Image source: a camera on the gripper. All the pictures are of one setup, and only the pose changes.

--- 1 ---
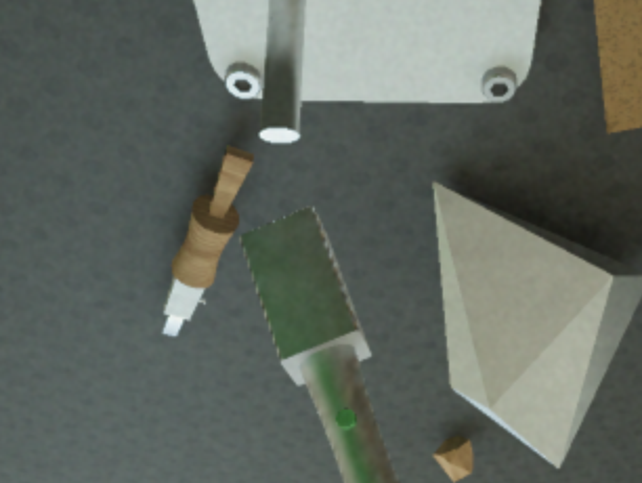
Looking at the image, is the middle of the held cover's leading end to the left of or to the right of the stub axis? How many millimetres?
1.5 mm right
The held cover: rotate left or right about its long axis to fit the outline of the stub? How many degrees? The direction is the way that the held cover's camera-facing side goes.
10° right

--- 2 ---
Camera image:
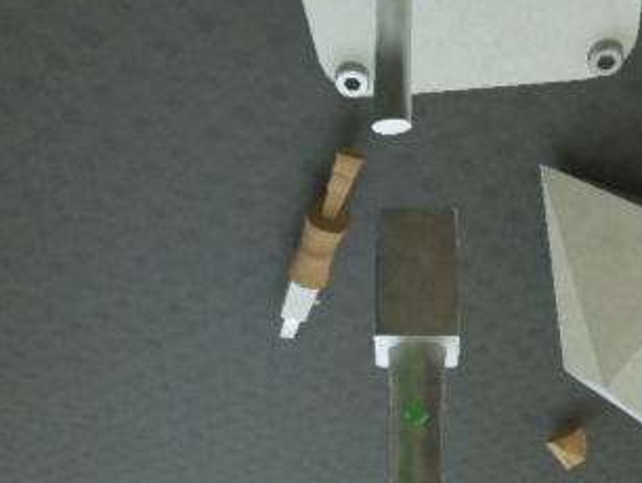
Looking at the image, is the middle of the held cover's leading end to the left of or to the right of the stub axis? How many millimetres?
4.1 mm right
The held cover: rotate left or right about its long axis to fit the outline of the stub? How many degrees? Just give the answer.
7° left
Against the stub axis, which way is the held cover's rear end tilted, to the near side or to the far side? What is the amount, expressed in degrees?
0°

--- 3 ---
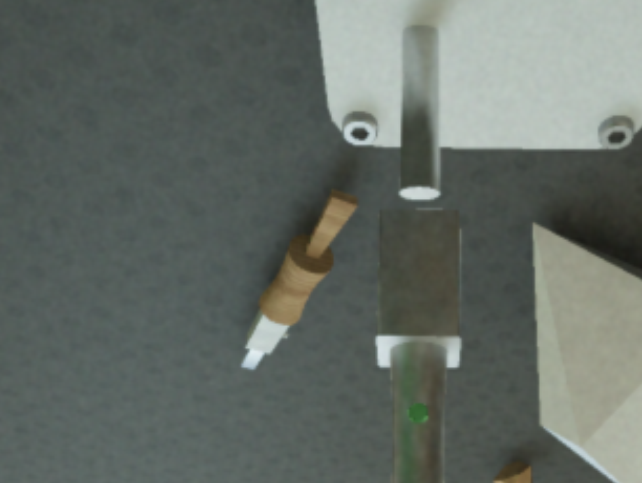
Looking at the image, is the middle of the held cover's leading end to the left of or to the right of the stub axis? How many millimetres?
0.0 mm
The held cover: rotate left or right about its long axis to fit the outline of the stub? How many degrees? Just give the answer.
0°
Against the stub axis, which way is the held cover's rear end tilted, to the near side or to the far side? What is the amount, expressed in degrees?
0°

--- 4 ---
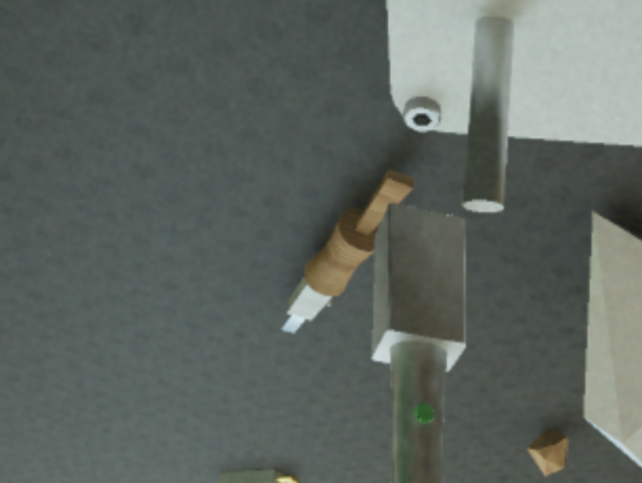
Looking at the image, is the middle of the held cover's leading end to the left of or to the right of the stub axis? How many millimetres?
9.4 mm left
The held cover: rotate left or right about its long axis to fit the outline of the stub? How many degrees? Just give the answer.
17° left
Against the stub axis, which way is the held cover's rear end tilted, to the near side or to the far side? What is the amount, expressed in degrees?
5° to the near side

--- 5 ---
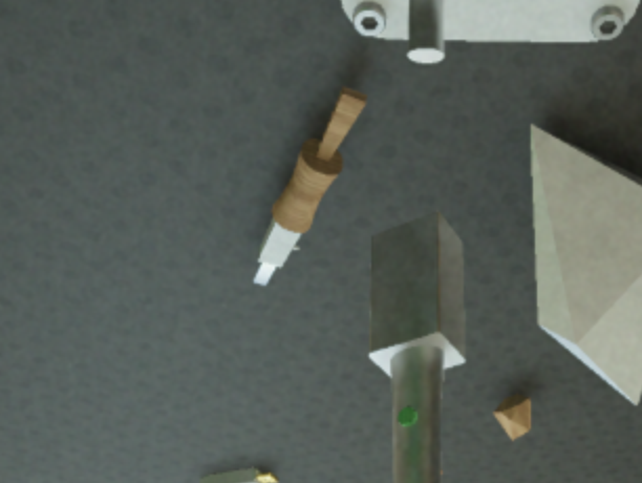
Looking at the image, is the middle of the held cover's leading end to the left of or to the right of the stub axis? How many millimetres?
1.3 mm left
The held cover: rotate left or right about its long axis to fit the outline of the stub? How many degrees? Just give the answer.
29° right
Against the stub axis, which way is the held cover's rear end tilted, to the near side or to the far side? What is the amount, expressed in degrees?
3° to the near side
